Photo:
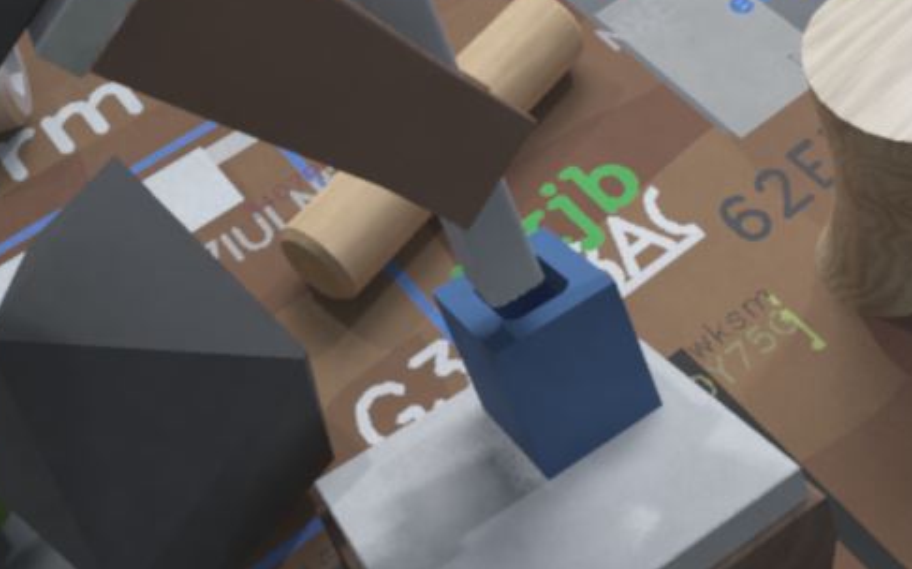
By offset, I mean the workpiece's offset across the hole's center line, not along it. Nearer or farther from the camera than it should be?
nearer
